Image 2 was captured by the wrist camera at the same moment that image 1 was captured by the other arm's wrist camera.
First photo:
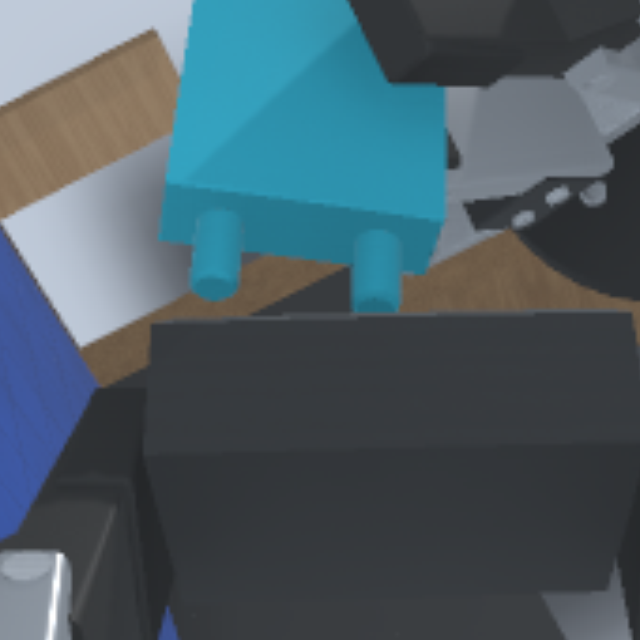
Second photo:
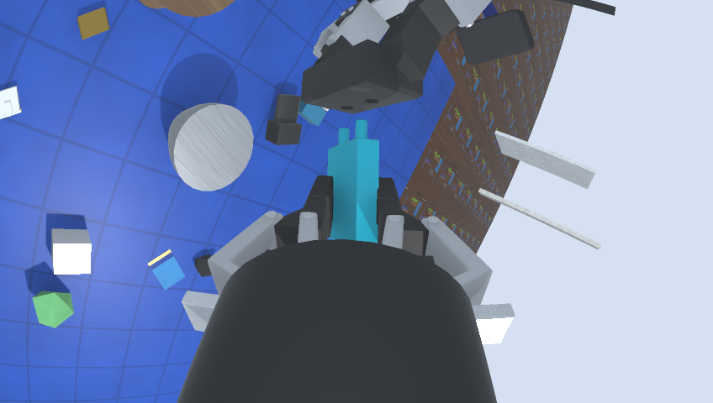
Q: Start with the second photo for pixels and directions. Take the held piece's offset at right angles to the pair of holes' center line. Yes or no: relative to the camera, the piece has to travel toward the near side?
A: Yes

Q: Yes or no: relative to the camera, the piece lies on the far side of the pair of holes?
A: Yes

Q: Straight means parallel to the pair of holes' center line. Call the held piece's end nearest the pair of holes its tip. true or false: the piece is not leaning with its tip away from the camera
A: false

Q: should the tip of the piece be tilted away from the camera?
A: no

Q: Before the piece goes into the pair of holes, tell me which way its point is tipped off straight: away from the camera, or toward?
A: Away

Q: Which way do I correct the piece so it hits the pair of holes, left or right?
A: right

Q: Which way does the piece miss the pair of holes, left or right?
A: left
